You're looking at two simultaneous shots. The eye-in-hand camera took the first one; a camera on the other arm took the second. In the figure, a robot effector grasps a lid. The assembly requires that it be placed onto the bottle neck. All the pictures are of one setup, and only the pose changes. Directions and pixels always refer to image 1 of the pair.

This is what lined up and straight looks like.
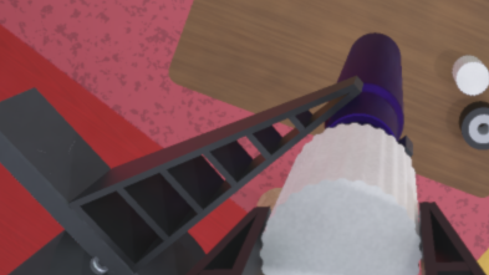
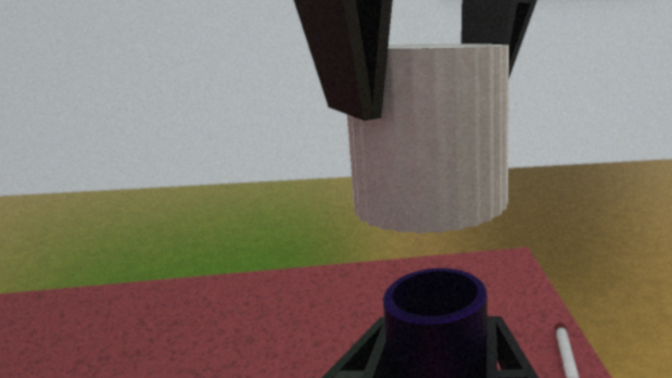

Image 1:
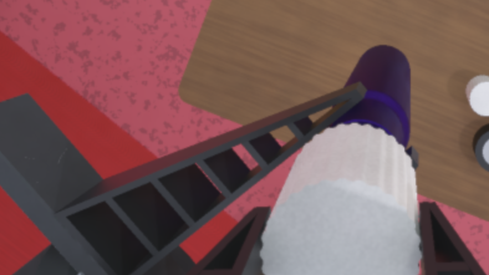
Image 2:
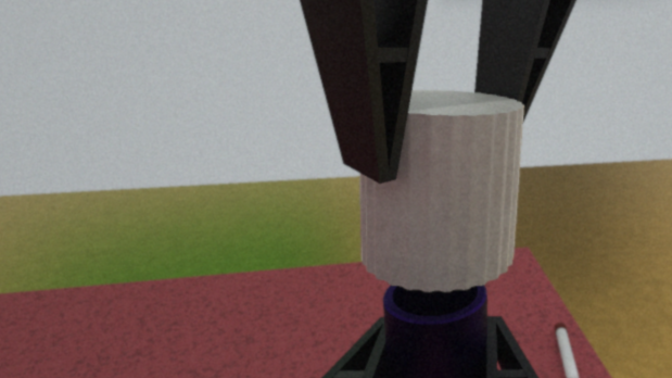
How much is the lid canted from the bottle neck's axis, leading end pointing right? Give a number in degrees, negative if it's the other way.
-2

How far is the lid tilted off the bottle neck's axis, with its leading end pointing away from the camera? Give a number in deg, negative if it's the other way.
-2

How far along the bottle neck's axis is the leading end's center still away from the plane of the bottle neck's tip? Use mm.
8.8 mm
